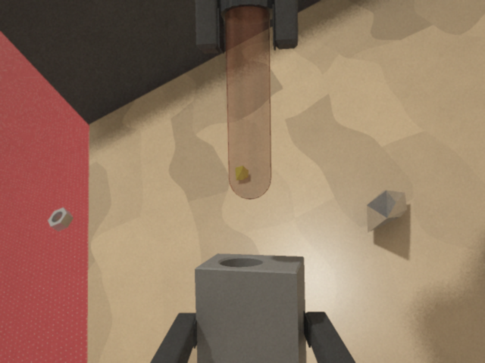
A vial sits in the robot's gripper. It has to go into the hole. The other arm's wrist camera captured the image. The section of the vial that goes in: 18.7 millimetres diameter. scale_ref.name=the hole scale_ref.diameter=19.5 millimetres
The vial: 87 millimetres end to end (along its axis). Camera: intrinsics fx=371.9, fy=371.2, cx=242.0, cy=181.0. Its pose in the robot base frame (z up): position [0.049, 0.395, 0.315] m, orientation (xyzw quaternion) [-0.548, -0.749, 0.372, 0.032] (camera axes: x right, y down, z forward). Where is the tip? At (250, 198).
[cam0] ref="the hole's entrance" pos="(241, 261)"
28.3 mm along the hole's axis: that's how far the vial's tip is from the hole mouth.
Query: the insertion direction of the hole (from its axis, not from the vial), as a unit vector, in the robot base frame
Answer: [0.78, 0.13, -0.62]
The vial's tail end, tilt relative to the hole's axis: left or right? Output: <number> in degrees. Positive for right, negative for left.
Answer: 0
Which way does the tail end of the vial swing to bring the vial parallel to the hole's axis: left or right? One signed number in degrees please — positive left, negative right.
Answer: 0
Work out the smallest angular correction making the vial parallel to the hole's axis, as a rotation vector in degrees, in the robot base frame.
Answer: [1, -2, 1]
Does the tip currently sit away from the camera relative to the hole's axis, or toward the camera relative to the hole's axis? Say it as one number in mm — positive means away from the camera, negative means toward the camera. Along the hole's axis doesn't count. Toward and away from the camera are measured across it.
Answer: -4.6
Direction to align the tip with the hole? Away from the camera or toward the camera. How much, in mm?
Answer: Away, 4.6 mm
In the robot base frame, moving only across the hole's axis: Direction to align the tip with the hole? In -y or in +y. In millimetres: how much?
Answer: -y, 6.3 mm
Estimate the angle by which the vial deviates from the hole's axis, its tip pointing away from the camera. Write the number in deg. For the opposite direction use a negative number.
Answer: 3
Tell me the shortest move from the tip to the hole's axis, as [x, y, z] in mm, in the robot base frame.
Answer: [-0.3, -6.3, -1.7]
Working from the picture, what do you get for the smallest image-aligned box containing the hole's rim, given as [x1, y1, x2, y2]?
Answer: [219, 256, 263, 266]
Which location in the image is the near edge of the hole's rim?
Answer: (241, 266)
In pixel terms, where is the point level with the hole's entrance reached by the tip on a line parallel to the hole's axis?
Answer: (251, 263)
